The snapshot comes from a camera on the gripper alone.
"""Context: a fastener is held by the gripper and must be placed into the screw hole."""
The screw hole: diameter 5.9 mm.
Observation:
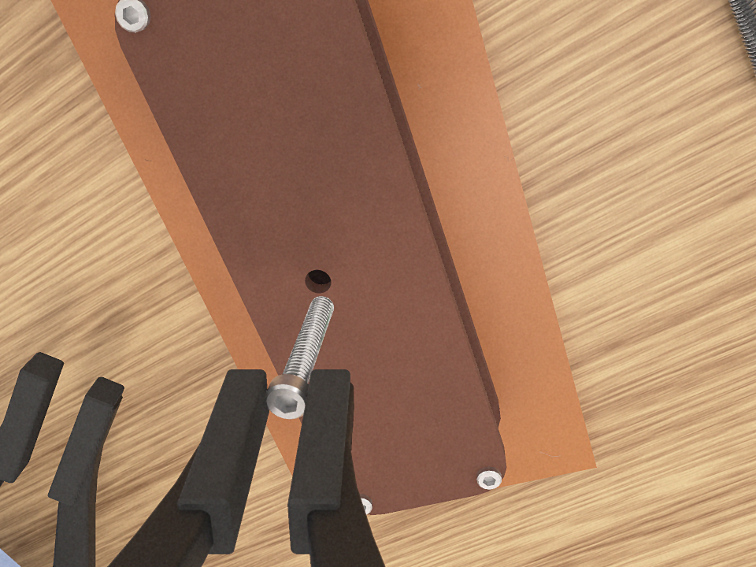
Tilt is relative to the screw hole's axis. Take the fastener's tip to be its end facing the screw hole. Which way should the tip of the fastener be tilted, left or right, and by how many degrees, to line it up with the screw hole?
Left, 3 degrees
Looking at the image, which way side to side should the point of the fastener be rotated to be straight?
Left
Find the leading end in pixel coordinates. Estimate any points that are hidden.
(322, 305)
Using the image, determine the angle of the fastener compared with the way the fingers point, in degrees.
10 degrees
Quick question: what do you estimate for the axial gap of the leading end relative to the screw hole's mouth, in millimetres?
11.0 mm
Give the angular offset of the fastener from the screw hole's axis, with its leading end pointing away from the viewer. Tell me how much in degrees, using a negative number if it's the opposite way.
-4
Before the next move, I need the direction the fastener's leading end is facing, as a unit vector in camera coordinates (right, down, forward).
[0.13, -0.51, 0.85]
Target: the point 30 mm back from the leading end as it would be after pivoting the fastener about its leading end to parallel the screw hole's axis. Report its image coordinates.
(298, 390)
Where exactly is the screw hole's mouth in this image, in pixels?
(318, 281)
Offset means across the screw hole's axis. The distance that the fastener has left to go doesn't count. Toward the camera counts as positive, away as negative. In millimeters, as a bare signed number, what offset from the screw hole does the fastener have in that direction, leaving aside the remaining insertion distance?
0.9
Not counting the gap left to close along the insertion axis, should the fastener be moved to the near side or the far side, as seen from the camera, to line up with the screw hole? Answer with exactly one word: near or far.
far
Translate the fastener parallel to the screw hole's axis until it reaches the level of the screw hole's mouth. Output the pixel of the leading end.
(329, 281)
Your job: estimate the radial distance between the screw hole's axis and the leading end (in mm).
2.6 mm
